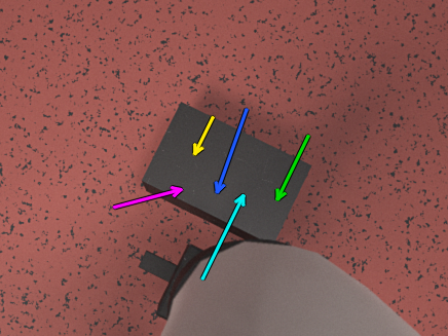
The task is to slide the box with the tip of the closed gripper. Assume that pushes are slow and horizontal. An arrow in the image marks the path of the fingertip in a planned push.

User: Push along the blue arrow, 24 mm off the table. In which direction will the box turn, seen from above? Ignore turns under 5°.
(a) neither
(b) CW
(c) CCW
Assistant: a
